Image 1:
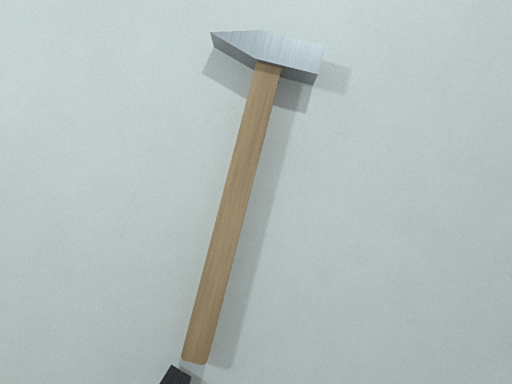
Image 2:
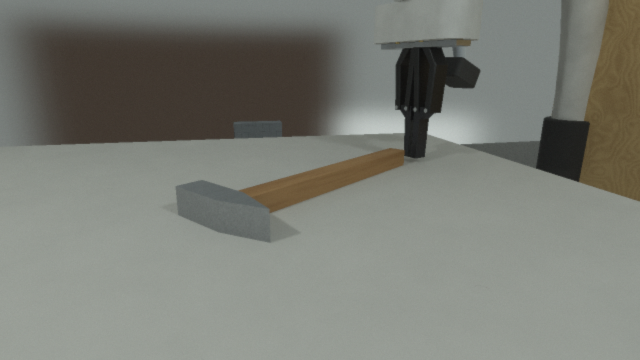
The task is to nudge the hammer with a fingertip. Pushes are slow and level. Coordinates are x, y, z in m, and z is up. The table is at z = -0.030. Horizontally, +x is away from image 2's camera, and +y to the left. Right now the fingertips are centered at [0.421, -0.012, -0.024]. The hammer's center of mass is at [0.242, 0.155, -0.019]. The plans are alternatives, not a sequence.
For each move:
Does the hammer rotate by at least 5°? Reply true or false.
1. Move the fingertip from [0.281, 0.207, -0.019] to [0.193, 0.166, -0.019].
true
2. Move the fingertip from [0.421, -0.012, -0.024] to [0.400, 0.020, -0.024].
false
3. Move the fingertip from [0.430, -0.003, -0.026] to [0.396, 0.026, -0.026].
false
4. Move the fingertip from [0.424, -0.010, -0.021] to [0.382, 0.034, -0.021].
false
